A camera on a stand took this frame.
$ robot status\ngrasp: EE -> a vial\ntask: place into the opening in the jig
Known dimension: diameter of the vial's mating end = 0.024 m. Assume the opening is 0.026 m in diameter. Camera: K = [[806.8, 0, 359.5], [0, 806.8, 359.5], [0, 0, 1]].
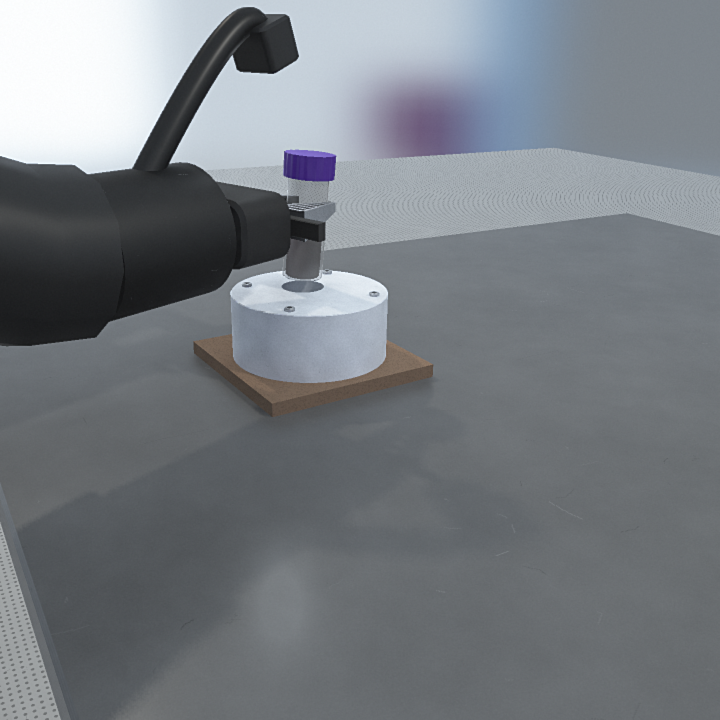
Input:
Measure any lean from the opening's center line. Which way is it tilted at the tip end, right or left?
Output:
left
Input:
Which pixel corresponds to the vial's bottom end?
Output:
(302, 276)
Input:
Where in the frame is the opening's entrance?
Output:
(302, 286)
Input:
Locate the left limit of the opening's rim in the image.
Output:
(281, 286)
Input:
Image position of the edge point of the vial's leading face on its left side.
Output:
(284, 275)
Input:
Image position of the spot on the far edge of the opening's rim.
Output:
(302, 280)
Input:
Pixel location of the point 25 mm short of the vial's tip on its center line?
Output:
(304, 236)
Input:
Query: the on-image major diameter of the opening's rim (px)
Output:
42
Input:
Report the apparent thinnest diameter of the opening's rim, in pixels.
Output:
12
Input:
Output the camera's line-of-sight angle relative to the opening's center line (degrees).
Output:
73
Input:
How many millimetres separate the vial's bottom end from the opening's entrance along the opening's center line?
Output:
6 mm
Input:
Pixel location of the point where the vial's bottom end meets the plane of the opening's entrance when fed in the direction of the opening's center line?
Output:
(302, 286)
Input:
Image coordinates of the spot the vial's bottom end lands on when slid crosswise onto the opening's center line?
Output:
(302, 276)
